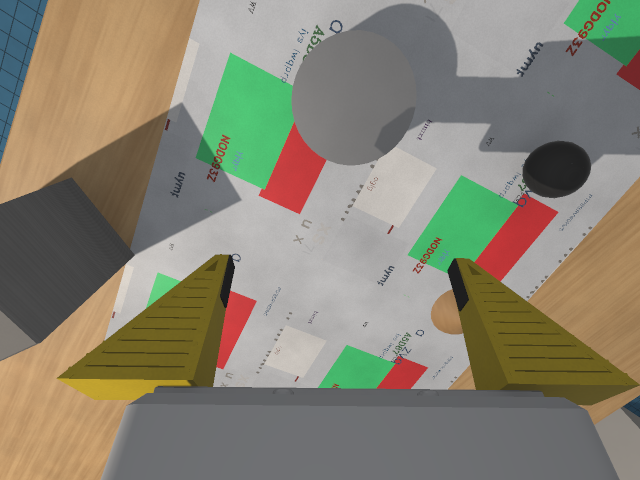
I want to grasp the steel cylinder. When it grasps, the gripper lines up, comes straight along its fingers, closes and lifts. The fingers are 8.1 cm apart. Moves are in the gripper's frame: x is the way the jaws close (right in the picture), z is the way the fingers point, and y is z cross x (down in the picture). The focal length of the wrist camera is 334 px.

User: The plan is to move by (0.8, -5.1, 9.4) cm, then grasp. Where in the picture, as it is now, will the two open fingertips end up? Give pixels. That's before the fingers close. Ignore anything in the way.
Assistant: (266, 17) and (451, 21)

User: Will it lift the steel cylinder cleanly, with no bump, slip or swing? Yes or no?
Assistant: No

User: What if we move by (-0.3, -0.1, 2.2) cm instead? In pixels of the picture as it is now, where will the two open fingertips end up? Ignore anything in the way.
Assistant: (234, 215) and (429, 219)

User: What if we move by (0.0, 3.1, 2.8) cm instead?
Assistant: (253, 252) and (416, 255)
